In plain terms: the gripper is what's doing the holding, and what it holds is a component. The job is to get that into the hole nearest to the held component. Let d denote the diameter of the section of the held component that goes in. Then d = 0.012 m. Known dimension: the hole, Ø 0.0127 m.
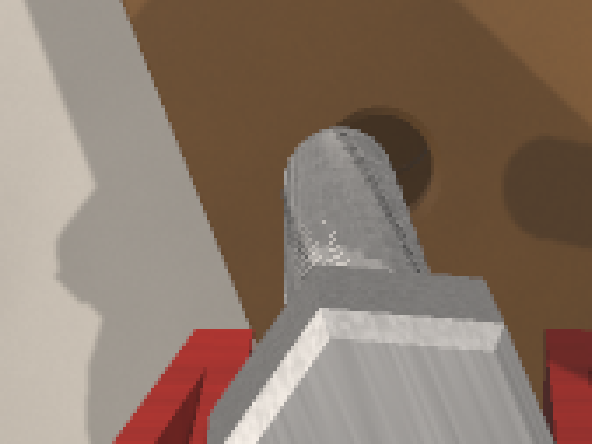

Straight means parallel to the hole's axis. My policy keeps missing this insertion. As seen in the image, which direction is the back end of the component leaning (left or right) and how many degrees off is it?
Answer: Right, 7 degrees
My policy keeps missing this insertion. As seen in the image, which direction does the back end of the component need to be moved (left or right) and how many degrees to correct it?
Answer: Left, 7 degrees
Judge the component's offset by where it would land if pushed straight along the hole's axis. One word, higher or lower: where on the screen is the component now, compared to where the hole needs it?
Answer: higher
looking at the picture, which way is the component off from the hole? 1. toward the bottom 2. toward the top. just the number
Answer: 2
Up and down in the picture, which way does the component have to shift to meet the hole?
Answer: Down
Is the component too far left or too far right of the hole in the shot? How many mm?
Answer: Left, 4 mm
